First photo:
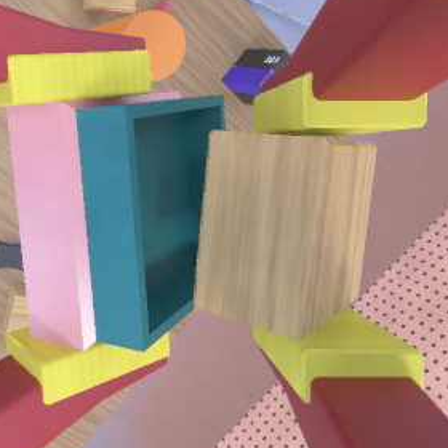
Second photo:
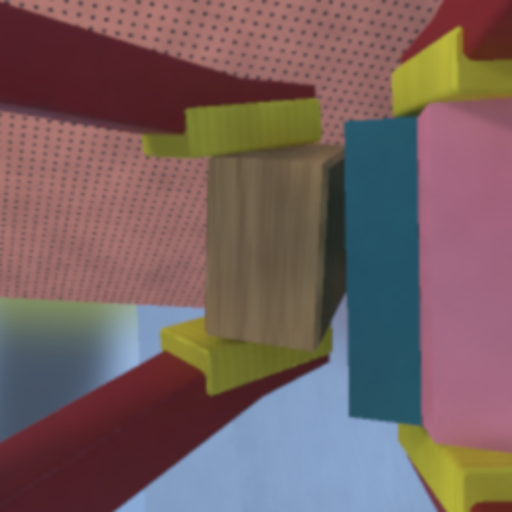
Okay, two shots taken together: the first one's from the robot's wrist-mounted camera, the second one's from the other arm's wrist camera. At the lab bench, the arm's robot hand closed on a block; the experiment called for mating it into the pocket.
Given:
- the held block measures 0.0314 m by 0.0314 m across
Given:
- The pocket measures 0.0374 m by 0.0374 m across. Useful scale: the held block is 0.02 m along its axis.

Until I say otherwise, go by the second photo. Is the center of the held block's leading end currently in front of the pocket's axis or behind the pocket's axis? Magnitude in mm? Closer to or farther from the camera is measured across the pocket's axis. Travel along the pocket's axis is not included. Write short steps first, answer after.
The second photo: leading end at (338, 238), pocket at (374, 254)
The first photo: leading end at (237, 212), pocket at (189, 206)
Let g be the gap along the axis, d the offset away from the second photo's camera, and s the offset downward in the second photo
s ≈ -2.7 mm
In the second photo it looks 6.3 mm out along the axis: 0.98 g - 0.18 d = 6.3
In the first photo it looks 9.4 mm out along the axis: 0.91 g + 0.4 d - 0.14 s = 9.4
Solving: g = 7.5 mm, d = 5.6 mm
Answer: Behind, 5.6 mm

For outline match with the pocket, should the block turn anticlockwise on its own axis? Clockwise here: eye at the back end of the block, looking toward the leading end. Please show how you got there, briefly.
Across its leading end, its midline runs from (334, 315) to (343, 158)
Matched to the pocket, that would run from (332, 318) to (344, 158)
So it's rolled about 8° clockwise
Answer: Yes

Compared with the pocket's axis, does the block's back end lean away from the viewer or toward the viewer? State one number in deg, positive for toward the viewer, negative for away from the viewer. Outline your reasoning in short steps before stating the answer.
Leading end at (338, 238)
20 mm back along its center line: (234, 228)
If it were straight, that would be at (237, 237)
The difference has a component of 3.7 px toward the viewer
At about 1.95 px/mm, that's 3.7 / 1.95 = 1.9 mm
Its back end leans asin(1.9 / 20) = 5° that way, so its leading end points away from the viewer
Answer: 5

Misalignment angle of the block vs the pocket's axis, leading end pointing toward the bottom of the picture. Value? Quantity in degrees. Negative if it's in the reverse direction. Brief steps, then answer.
Leading end at (338, 238)
20 mm back along its center line: (234, 228)
If it were straight, that would be at (237, 237)
The difference has a component of 8.6 px toward the top of the picture
At about 5.17 px/mm, that's 8.6 / 5.17 = 1.7 mm
Its back end leans asin(1.7 / 20) = 5° that way, so its leading end points toward the bottom of the picture
Answer: 5

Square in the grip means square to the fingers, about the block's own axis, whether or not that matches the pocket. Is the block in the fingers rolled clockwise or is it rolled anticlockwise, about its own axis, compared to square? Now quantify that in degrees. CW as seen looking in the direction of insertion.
0°

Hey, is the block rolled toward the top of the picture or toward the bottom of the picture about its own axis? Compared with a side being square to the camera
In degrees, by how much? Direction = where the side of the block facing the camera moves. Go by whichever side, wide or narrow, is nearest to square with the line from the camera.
Down, 13°
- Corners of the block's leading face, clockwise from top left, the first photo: (209, 135), (273, 140), (259, 273), (193, 300)
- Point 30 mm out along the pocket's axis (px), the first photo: (356, 214)
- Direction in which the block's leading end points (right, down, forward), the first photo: [-0.77, -0.12, 0.63]
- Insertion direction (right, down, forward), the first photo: [-0.82, -0.01, 0.58]
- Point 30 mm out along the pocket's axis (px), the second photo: (213, 251)
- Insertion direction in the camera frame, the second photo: [0.91, -0.01, -0.40]
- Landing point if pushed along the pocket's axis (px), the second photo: (380, 239)
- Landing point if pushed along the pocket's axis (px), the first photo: (202, 210)
